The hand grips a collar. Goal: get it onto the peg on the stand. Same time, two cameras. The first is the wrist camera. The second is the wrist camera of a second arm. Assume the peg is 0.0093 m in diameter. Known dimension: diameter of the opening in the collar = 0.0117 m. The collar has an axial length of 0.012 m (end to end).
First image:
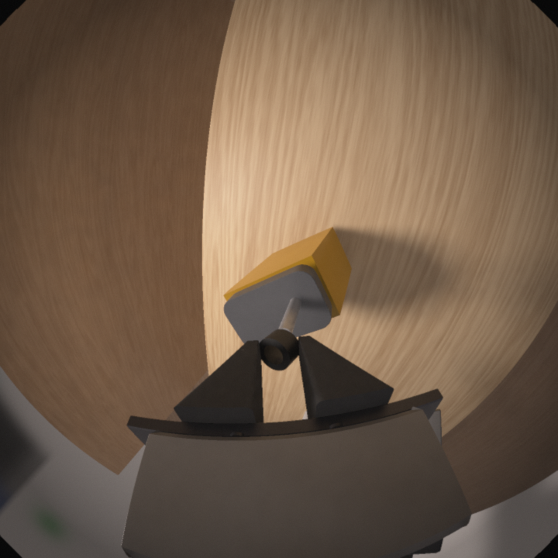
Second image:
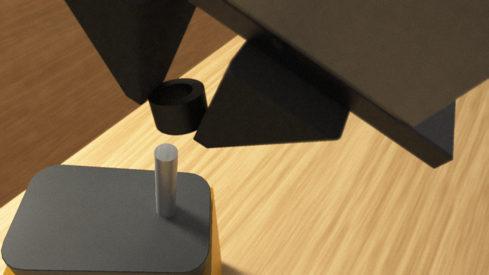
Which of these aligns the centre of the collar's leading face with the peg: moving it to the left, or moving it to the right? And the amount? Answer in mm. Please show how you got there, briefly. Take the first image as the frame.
Leading end at (284, 344), peg at (284, 334)
Gap along the axis ≈ 16.7 mm
Pushed straight on, it lands at (290, 328)
Its miss has a component of 4.1 px to the right
Scale that way ≈ 1.59 px/mm
Offset = 4.1 / 1.59 = 2.6 mm
=> 2.6 mm left
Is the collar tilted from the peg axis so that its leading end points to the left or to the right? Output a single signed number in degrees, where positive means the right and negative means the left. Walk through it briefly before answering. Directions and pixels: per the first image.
Leading end at (284, 344)
10 mm back along its center line: (275, 353)
If it were straight, that would be at (281, 355)
The difference has a component of 6.2 px to the left
At about 1.89 px/mm, that's 6.2 / 1.89 = 3.3 mm
Its rear end leans asin(3.3 / 10) = 19° that way, so its leading end points to the right
=> +19
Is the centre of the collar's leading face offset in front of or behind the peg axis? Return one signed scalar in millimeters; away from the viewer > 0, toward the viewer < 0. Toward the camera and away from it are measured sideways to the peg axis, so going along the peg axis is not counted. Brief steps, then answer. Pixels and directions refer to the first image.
The first image: leading end at (284, 344), peg at (284, 334)
The second image: leading end at (182, 120), peg at (166, 152)
Let g be the gap along the axis, d the offset away from the first image's camera, and s the offset to the right in the first image
s ≈ 2.6 mm
In the first image it looks 5.4 mm out along the axis: 0.59 g + 0.8 d - 0.01 s = 5.4
In the second image it looks 11.8 mm out along the axis: 0.63 g - 0.51 d - 0.59 s = 11.8
Solving: g = 16.7 mm, d = -5.5 mm
=> -5.5
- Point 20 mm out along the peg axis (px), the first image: (276, 353)
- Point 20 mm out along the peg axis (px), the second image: (166, 116)
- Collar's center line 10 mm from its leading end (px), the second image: (177, 96)
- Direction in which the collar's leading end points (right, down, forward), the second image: [0.09, 0.80, 0.59]
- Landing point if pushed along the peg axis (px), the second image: (181, 148)
